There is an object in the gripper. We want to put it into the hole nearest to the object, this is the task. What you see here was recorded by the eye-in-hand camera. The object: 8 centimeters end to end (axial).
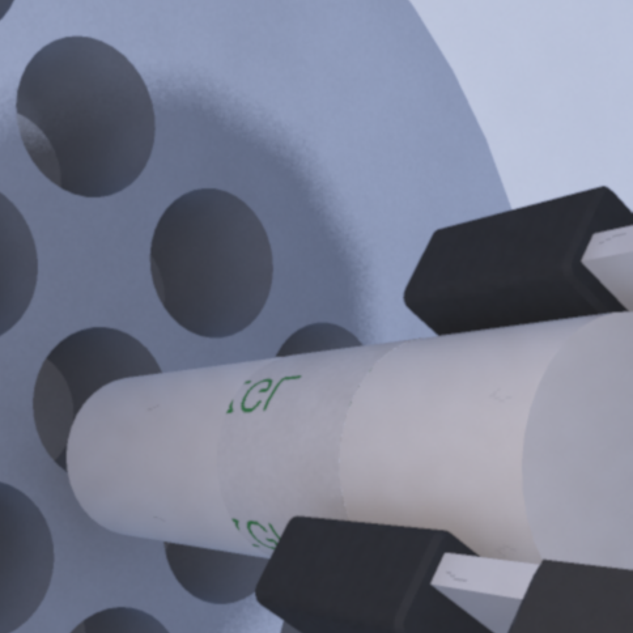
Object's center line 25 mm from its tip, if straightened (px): [227, 458]
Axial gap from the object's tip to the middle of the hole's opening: 7.1 mm
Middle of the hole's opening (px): [102, 405]
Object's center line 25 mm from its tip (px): [227, 457]
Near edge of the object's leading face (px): [71, 459]
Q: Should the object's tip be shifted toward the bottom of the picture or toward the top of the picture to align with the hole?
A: Up
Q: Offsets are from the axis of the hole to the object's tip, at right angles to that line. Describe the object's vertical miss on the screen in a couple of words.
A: Too far down
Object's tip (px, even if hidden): [133, 456]
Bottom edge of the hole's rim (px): [104, 482]
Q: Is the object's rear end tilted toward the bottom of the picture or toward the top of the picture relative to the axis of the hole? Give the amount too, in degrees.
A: 0.0°
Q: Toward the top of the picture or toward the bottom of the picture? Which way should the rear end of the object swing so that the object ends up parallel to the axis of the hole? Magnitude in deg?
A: 0.0°
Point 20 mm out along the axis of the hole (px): [168, 399]
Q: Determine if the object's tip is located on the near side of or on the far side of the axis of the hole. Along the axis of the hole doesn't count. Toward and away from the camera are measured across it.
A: Far side
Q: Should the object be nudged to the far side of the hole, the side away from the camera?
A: No
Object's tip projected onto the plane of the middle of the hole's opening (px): [111, 456]
